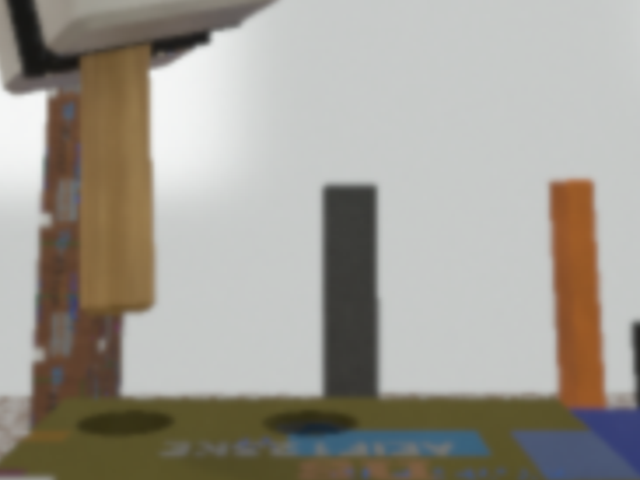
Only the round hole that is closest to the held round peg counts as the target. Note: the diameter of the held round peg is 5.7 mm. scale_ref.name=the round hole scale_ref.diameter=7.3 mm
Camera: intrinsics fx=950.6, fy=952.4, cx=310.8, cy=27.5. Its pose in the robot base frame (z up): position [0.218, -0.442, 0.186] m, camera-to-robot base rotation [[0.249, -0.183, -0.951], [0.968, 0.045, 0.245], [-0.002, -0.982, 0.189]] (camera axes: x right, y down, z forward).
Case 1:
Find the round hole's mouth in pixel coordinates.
(125, 422)
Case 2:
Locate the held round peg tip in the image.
(118, 314)
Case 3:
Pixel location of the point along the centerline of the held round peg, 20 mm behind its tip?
(115, 62)
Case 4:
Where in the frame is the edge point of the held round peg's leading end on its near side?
(118, 314)
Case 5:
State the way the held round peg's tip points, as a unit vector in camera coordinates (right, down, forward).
[0.07, 0.96, -0.28]
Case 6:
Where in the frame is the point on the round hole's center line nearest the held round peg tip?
(128, 316)
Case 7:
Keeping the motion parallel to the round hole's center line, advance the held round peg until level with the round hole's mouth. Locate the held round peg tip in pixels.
(115, 419)
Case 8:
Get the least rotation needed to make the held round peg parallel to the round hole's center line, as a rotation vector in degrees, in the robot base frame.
[-2, 8, 0]
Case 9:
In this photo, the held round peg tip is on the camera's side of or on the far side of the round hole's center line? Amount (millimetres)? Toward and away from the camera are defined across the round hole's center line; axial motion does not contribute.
Far side, 1 mm
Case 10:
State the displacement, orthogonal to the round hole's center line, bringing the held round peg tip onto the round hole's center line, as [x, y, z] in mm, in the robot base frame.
[1.0, 0.7, 0.0]
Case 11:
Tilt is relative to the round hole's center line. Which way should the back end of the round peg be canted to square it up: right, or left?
It should be canted right.
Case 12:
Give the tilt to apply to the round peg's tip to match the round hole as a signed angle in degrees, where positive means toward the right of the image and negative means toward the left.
-2°
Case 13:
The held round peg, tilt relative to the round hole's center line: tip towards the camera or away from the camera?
Towards
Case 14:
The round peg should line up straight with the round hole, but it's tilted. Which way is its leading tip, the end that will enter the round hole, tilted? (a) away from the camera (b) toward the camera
b
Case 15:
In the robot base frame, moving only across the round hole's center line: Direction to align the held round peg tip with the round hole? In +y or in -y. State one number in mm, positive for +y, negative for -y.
1
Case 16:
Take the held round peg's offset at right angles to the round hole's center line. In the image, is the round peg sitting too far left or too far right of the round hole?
Left
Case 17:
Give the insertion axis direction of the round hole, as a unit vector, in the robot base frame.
[-0.04, 0.01, -1.00]
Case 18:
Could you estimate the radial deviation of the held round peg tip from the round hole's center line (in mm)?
1 mm
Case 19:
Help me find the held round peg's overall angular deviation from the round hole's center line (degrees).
8°
